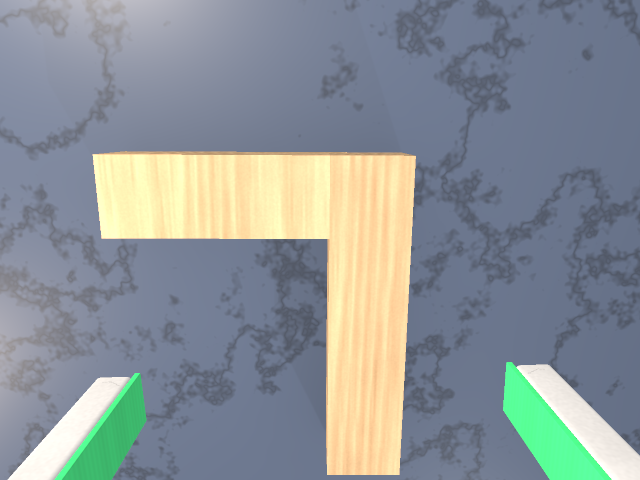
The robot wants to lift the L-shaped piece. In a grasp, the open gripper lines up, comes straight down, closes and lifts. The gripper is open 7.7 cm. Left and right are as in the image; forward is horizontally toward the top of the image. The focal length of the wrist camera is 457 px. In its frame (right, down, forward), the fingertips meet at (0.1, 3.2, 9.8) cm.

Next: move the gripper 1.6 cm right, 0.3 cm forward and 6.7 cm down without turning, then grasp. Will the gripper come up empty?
No

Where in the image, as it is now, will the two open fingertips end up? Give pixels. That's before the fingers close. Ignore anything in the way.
(257, 281) and (474, 275)

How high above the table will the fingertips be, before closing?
1.3 cm
